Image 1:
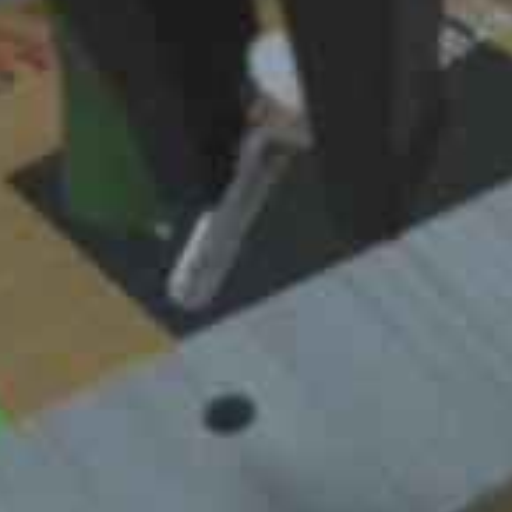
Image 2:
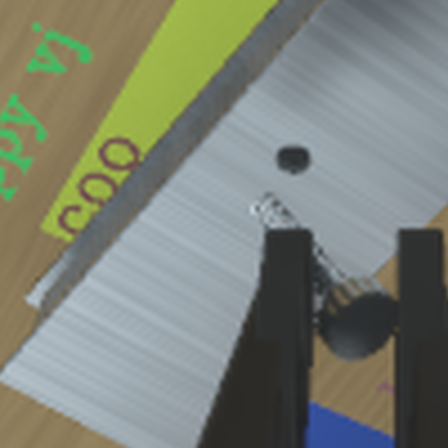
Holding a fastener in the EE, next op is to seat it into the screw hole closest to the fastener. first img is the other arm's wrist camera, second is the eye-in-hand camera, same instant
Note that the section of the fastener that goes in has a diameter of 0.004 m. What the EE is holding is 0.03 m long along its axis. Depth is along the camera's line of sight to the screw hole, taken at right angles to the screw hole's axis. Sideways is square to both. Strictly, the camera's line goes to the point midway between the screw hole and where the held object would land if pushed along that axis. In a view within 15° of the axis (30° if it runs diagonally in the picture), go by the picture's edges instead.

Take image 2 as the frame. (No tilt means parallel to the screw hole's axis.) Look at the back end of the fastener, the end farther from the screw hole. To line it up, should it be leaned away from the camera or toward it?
Away

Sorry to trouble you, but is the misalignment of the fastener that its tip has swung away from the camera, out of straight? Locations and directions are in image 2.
Yes

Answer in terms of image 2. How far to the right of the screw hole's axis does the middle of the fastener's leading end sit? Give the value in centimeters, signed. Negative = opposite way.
-0.31

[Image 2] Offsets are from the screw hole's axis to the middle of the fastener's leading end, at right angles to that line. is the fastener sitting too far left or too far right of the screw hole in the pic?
too far left

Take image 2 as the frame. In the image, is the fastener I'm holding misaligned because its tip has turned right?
No

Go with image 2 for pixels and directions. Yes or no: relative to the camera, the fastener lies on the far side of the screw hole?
No

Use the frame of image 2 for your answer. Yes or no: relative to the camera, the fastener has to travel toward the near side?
No

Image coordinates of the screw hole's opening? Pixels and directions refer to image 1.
[229, 413]

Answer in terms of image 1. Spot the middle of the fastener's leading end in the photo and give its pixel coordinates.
[188, 292]

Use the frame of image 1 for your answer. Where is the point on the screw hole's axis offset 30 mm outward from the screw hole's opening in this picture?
[169, 186]

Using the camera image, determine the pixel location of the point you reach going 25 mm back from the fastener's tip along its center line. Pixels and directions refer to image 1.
[282, 115]

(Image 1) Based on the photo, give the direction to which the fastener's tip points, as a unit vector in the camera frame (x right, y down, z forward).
[-0.49, 0.60, 0.64]

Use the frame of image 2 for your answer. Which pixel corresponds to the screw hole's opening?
[293, 159]

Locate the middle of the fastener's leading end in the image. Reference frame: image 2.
[264, 205]

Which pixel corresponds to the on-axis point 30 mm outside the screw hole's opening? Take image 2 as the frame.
[274, 300]

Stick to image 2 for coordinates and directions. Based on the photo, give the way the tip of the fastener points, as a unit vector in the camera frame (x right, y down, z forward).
[-0.48, -0.31, 0.82]

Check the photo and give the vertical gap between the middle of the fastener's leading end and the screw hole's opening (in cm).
1.40 cm

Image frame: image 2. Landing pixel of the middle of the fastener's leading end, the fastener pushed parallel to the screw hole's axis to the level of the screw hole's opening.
[274, 145]

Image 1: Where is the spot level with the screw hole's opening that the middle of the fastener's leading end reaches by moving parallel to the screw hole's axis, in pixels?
[215, 390]
